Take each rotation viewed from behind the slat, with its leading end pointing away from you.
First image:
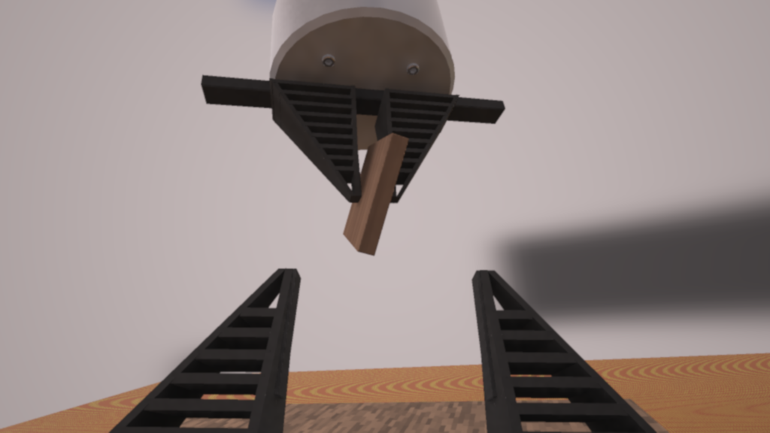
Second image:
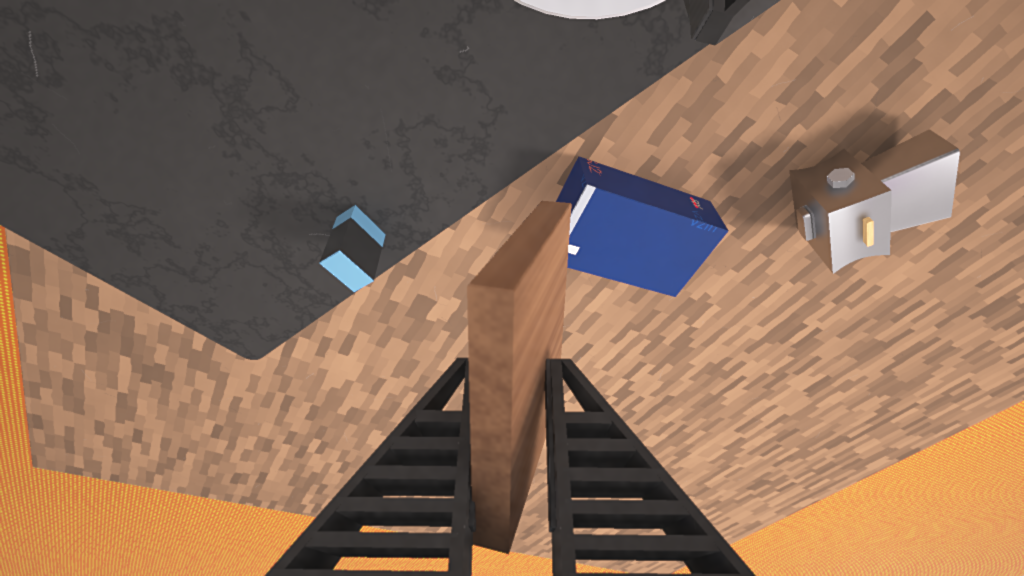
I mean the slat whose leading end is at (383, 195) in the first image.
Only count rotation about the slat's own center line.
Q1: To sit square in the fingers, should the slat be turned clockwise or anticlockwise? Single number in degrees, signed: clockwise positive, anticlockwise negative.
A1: +15.2
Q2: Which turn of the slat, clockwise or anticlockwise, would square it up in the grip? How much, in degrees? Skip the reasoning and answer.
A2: 15.2° clockwise
